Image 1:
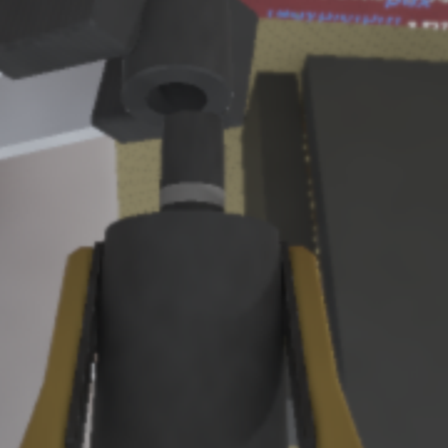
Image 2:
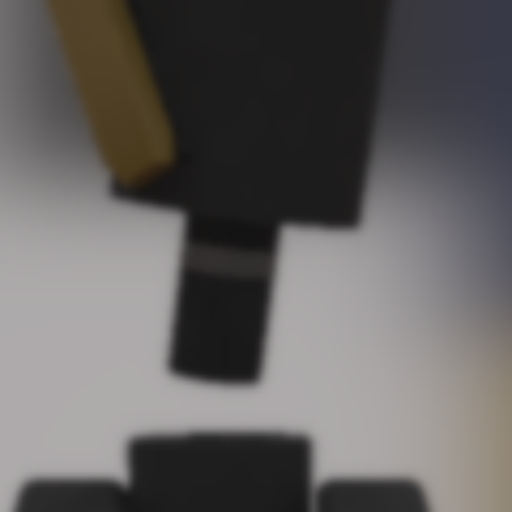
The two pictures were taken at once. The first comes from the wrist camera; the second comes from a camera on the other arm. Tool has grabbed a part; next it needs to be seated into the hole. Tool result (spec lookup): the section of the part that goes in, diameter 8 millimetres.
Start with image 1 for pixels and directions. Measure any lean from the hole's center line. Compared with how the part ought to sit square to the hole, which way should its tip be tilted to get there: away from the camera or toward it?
Away from the camera

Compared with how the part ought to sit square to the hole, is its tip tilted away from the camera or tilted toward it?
Toward it

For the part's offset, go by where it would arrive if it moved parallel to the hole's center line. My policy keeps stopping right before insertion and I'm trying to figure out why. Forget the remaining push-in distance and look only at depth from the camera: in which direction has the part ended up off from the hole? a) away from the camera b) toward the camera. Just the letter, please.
b

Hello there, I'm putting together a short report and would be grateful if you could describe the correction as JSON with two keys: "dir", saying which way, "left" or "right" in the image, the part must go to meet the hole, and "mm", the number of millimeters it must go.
{"dir": "left", "mm": 2.2}
